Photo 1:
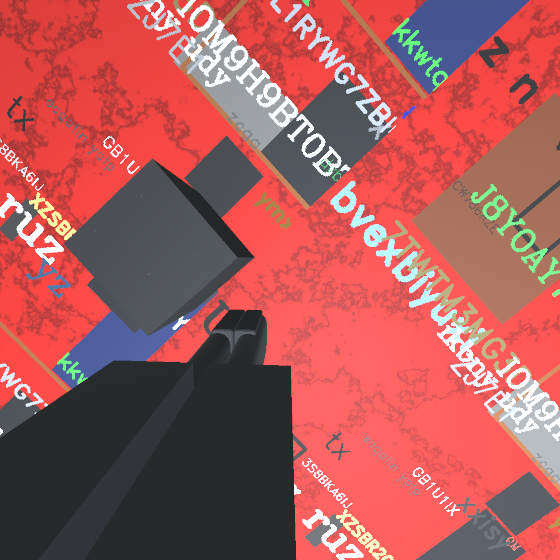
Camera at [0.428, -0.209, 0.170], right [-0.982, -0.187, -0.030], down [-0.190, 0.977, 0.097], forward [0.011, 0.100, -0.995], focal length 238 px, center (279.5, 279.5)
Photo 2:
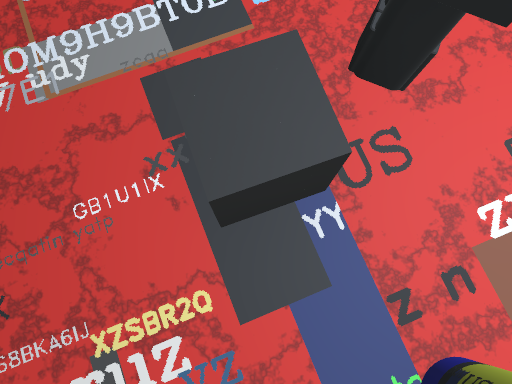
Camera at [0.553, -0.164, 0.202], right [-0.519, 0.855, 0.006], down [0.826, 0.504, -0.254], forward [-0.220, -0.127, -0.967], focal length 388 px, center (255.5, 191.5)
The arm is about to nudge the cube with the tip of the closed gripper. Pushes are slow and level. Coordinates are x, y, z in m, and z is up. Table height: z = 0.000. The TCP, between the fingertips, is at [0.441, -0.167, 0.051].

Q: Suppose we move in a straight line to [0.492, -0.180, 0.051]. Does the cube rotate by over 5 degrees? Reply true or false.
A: true

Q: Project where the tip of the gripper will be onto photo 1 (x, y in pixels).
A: [152, 290]

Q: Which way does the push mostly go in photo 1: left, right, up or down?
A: left
